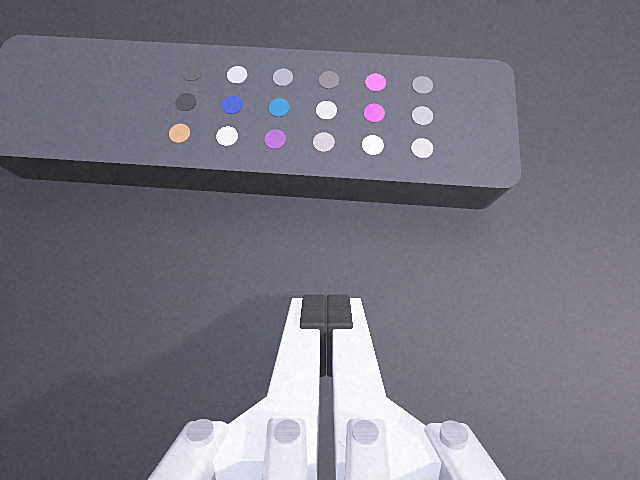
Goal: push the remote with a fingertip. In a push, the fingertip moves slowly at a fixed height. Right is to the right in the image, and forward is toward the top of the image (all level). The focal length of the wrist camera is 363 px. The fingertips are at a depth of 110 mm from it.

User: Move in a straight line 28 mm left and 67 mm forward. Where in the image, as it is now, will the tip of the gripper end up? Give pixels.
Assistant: (247, 124)

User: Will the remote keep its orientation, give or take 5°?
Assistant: Yes.

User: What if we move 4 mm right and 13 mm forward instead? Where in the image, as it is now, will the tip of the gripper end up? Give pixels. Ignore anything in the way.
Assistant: (339, 276)
